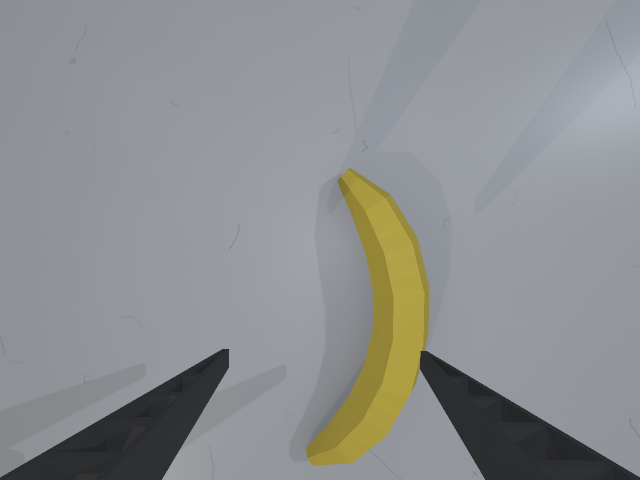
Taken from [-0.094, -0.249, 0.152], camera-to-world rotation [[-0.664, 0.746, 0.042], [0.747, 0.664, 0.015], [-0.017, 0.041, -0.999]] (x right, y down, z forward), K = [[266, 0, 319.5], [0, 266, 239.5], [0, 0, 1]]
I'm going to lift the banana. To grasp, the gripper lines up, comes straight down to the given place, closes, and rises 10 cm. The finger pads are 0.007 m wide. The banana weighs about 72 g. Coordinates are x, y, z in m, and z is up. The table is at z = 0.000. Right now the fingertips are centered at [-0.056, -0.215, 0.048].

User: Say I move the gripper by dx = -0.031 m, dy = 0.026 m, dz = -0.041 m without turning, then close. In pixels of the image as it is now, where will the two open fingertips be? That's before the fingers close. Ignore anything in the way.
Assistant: [328, 311] and [467, 312]

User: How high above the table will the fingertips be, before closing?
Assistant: 0.007 m

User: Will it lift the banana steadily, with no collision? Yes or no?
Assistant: Yes
